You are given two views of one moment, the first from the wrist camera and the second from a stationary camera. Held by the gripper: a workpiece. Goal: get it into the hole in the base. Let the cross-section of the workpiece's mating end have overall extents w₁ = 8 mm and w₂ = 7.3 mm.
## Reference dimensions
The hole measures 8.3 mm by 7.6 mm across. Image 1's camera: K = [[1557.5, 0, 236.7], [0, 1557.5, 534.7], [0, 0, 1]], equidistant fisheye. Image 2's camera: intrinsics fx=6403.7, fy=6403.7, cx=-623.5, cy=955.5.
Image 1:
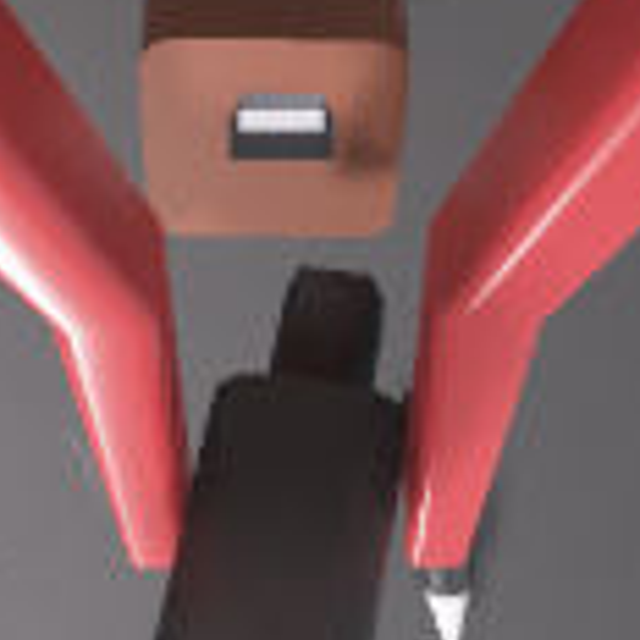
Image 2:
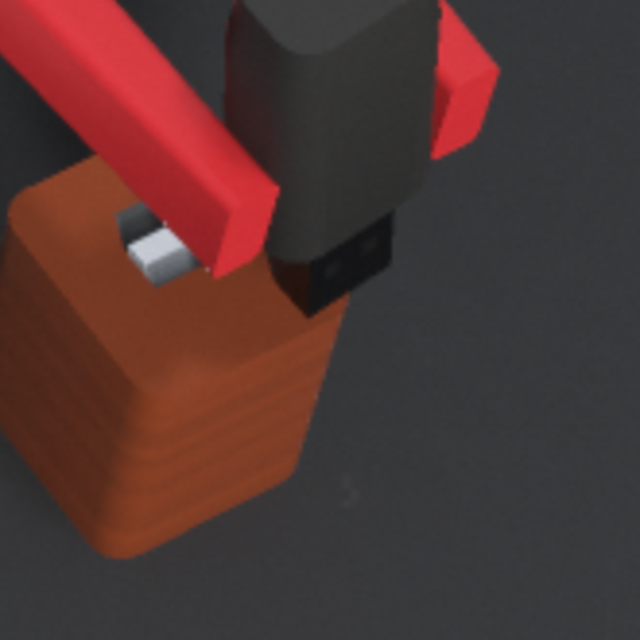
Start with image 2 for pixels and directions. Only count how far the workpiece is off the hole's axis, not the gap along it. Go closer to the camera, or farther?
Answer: Farther.

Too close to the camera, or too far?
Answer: Too close.

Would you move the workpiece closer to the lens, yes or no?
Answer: No

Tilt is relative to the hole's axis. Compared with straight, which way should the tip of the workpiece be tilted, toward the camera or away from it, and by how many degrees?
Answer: Toward the camera, 7°

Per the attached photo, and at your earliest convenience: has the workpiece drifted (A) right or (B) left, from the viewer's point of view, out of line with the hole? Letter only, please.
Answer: A

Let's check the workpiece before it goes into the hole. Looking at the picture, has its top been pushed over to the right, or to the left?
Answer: Left

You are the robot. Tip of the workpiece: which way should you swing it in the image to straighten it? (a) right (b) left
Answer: b
